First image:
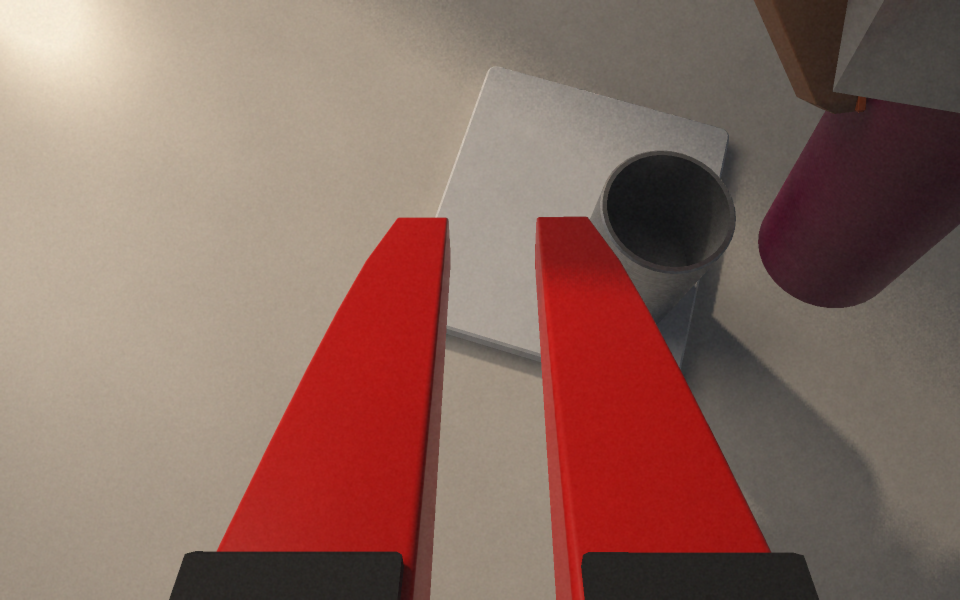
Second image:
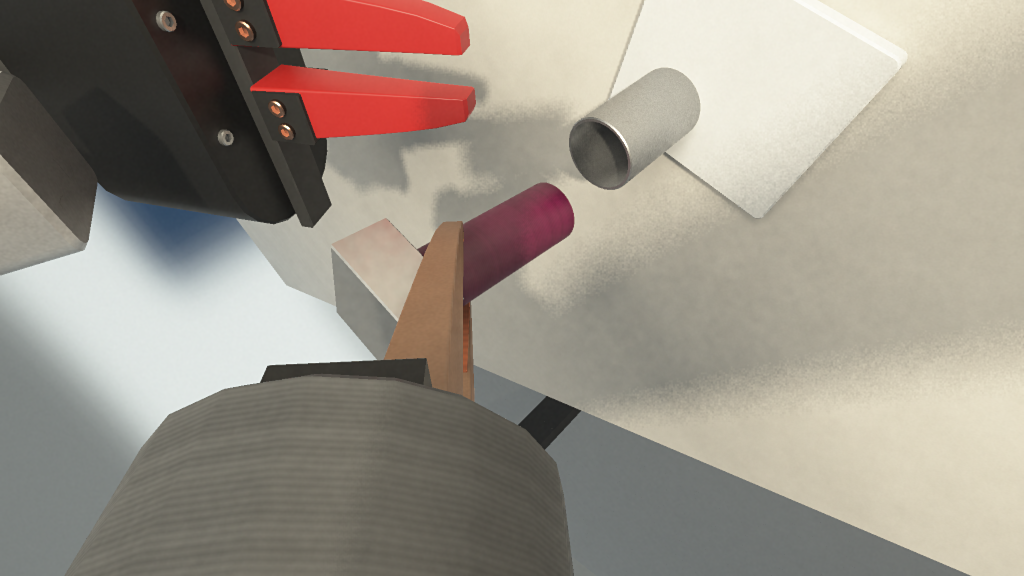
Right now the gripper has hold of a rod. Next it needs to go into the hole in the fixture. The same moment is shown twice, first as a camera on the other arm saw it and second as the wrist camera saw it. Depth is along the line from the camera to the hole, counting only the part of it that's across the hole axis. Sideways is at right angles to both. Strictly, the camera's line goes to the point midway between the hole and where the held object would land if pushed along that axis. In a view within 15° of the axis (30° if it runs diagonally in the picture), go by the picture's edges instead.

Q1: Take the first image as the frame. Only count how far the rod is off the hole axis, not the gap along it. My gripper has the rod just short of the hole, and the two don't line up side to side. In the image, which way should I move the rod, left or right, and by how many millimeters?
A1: Left, 26.3 mm
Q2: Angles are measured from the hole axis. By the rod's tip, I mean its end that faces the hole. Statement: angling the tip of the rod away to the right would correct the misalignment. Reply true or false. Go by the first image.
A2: false
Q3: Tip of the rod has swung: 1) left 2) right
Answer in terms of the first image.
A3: 2
